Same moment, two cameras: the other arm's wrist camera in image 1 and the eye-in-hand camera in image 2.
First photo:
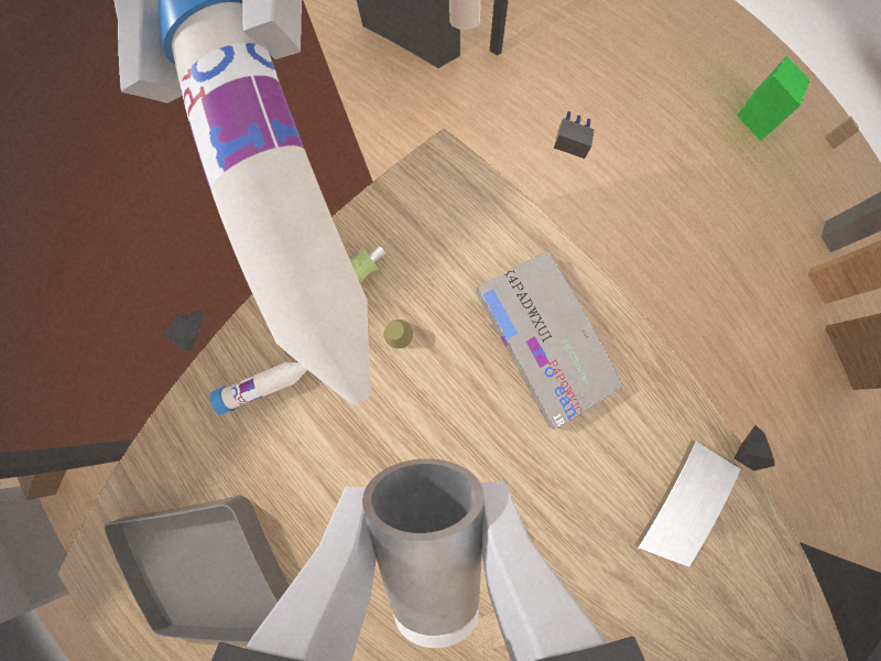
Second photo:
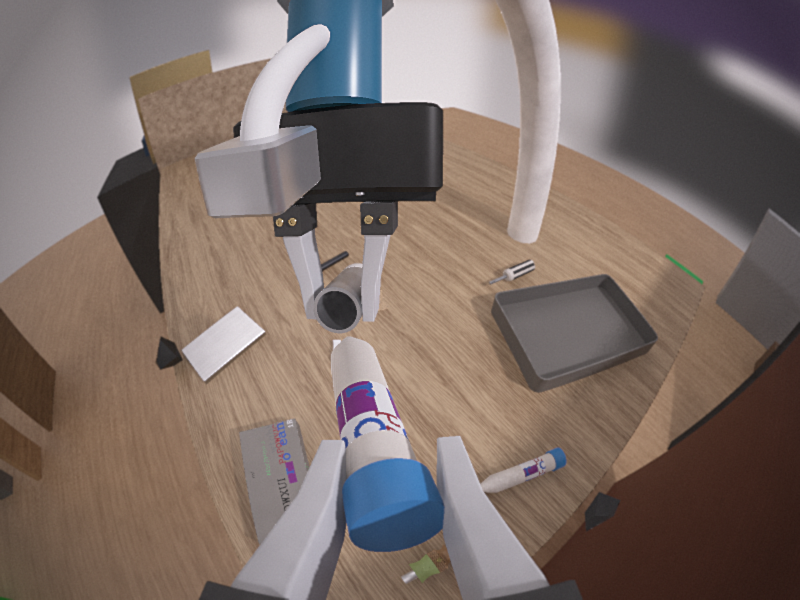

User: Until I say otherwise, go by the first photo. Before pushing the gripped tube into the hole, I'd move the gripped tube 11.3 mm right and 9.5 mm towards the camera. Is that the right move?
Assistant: Not yet. Tilt the gripped tube's tail end 19° right and 4° towards the camera, pivoting on its leading end. Then make that move, and slide it straight in.
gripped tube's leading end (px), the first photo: [360, 397]
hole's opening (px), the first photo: [422, 495]
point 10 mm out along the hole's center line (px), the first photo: [419, 463]
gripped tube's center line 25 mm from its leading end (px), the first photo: [310, 297]
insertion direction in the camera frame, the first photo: [0.04, 0.95, 0.31]
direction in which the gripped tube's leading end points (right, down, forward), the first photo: [0.37, 0.89, 0.28]
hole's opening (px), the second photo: [336, 310]
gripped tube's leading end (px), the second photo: [348, 341]
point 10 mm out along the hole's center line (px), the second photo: [331, 317]
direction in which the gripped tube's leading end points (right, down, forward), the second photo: [-0.25, -0.33, 0.91]
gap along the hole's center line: 23.5 mm
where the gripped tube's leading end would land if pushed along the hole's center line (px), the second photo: [358, 323]
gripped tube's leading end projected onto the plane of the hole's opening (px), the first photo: [373, 476]
